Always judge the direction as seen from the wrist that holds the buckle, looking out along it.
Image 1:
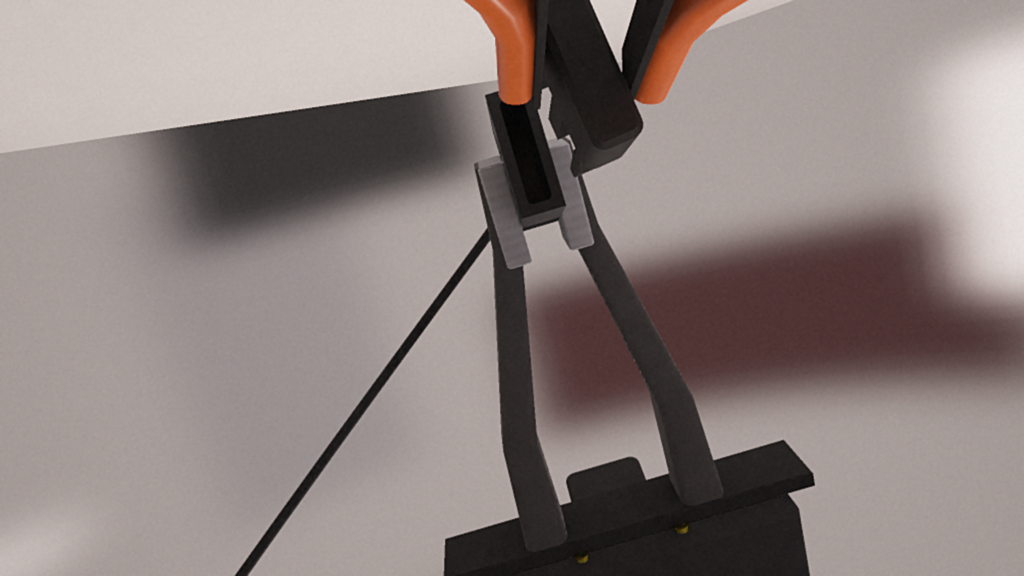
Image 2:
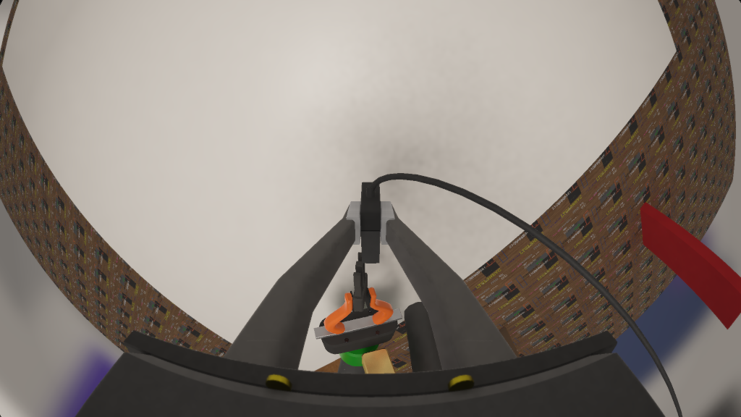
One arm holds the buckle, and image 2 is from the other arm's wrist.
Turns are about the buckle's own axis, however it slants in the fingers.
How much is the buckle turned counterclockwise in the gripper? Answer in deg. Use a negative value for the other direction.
24
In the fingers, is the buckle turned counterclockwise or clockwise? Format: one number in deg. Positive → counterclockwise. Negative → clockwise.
24
